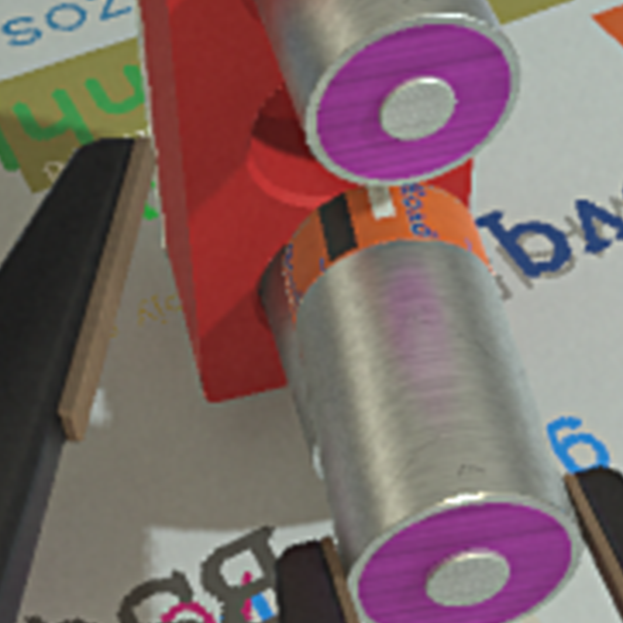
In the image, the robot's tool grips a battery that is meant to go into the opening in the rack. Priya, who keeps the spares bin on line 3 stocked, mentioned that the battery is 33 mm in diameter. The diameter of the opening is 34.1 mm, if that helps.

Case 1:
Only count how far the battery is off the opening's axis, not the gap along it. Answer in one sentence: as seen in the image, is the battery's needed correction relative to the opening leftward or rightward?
Its needed correction is rightward.
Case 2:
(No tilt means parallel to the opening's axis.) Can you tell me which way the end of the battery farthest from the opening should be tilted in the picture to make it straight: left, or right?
Right
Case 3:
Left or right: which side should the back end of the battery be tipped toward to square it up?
Right
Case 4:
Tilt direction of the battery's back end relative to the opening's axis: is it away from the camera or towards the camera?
Towards
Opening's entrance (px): (345, 133)
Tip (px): (381, 253)
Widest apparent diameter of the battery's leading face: 197 px
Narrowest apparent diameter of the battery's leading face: 137 px
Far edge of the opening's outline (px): (368, 192)
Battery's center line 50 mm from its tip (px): (447, 505)
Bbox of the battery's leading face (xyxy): [283, 178, 477, 321]
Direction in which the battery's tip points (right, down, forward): [-0.18, -0.58, 0.79]
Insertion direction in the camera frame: [-0.28, -0.61, 0.74]
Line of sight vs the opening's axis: 46°
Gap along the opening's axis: 28.1 mm
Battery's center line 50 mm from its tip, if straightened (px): (482, 507)
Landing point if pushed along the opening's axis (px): (336, 140)
